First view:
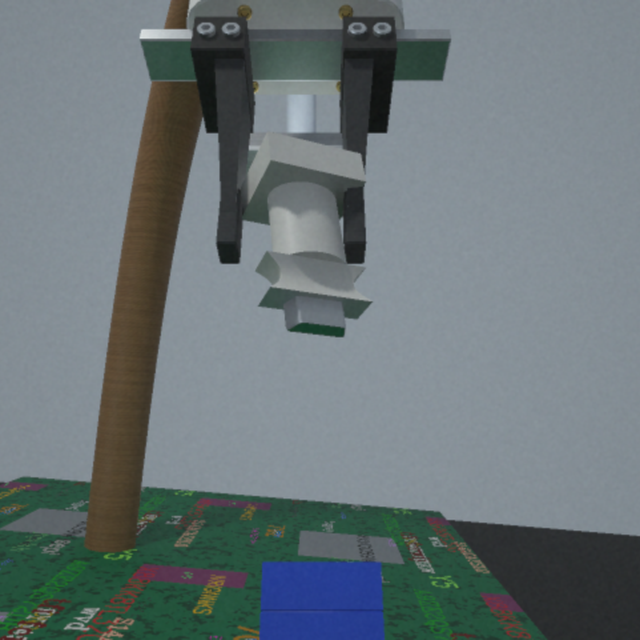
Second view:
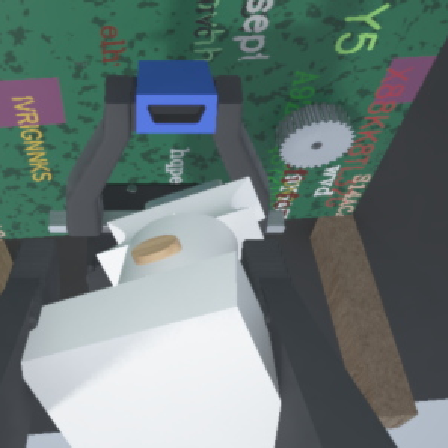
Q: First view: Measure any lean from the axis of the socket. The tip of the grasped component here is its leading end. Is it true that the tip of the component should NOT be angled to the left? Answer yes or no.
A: no
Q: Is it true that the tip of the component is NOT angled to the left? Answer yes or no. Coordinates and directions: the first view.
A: yes
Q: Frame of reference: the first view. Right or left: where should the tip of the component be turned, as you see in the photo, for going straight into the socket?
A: left
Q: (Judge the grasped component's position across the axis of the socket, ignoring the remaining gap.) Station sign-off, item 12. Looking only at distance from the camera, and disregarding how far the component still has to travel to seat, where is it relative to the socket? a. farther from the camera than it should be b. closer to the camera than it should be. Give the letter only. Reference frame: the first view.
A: a
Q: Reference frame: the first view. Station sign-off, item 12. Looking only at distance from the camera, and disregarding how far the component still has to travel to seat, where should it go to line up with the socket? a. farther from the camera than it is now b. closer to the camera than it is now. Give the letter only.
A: b
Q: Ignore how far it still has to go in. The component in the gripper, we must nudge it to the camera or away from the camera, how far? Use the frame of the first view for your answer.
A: To the camera, 3.8 mm.
